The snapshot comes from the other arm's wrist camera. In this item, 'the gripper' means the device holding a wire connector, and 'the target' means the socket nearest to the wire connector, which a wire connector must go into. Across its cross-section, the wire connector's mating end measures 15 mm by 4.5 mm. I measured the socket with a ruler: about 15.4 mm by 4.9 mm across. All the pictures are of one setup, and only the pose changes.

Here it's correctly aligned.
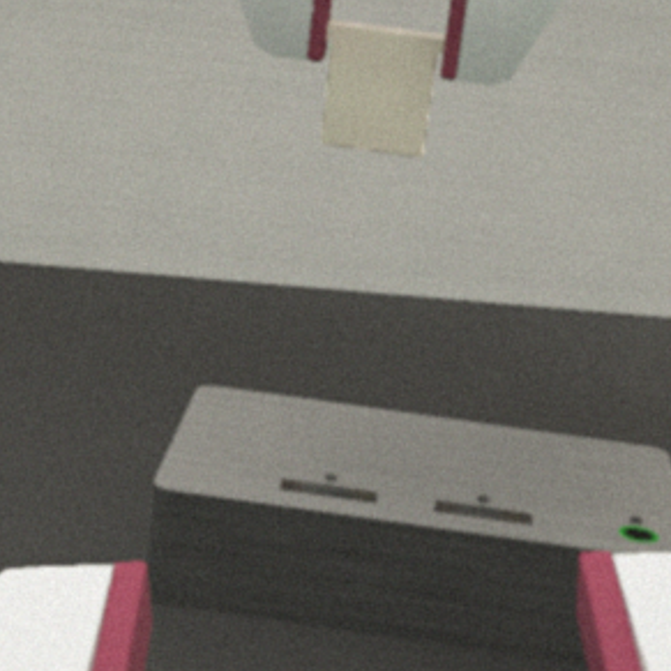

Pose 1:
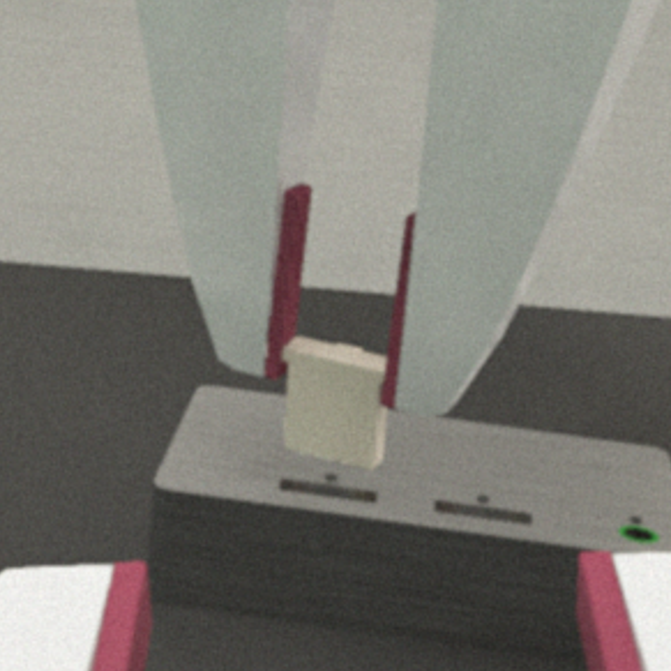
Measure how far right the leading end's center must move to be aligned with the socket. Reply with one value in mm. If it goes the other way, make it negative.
0.0
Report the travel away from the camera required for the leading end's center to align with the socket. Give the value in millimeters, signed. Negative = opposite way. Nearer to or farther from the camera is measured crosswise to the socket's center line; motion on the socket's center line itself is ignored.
0.1
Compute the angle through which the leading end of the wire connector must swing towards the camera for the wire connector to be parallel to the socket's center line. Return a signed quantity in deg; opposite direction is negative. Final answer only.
7
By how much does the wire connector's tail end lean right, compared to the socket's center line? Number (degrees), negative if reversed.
-3
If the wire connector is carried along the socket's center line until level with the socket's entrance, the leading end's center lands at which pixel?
[328, 491]
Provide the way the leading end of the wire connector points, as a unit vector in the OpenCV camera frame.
[-0.07, 0.88, 0.47]
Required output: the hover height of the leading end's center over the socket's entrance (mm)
6.3
